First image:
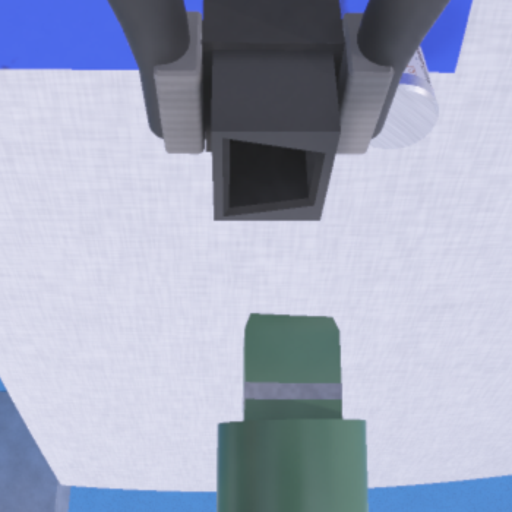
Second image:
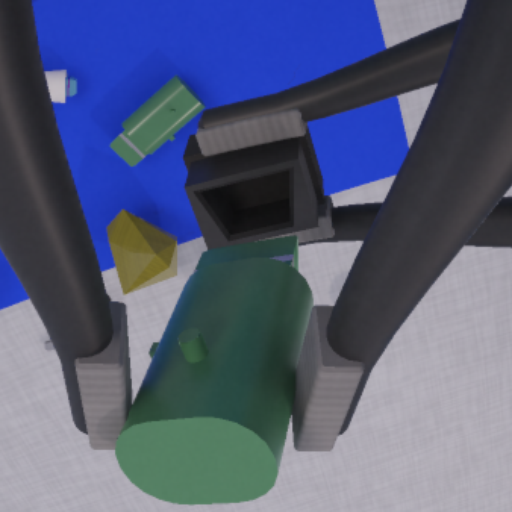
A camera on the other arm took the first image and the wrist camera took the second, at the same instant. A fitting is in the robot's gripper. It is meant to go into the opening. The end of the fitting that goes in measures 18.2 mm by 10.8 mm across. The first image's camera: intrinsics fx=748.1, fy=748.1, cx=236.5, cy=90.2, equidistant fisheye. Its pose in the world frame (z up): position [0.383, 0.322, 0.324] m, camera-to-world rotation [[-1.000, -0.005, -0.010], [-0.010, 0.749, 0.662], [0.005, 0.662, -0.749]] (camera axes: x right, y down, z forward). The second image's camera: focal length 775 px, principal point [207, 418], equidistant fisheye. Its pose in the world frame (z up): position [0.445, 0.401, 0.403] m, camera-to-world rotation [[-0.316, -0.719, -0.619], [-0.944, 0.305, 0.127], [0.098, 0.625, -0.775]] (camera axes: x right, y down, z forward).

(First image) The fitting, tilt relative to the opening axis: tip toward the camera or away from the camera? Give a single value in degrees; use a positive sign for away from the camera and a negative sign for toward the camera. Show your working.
If it were straight, the fitting would be seen about 71° from end-on
It's seen about 79° from end-on
Its rear end leans 79 - 71 = 8° away from the camera, so its tip points toward the camera
So: -8

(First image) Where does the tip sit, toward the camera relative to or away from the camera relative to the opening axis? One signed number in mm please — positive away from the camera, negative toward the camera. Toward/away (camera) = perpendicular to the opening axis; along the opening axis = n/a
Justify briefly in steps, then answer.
The first image: tip at [288, 326], opening at [271, 181]
The second image: tip at [259, 263], opening at [252, 206]
Let g be the gap along the axis, d the offset away from the first image's camera, and s the offset to the right in the first image
s ≈ 1.6 mm
In the first image it looks 17.8 mm out along the axis: 0.87 g + 0.5 d = 17.8
In the second image it looks 2.5 mm across the axis (right is positive): -0.9 d + 0.44 s = 2.5
Solving: g = 21.6 mm, d = -2.0 mm
So: -2.0

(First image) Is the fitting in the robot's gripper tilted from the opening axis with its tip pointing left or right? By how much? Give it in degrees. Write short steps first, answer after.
Tip at [288, 326]
20 mm back along its center line: [290, 490]
If it were straight, that would be at [293, 489]
The difference has a component of 2.7 px left
At about 8.82 px/mm, that's 2.7 / 8.82 = 0.3 mm
Its rear end leans asin(0.3 / 20) = 1° that way, so its tip points right
So: Right, 1°
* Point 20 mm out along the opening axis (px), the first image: [275, 318]
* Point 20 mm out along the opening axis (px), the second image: [247, 255]
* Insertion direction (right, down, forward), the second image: [0.09, -0.67, 0.73]
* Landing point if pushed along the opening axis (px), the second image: [263, 210]
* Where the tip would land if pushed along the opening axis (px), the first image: [282, 173]

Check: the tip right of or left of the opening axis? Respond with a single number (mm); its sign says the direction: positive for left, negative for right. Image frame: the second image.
-2.5
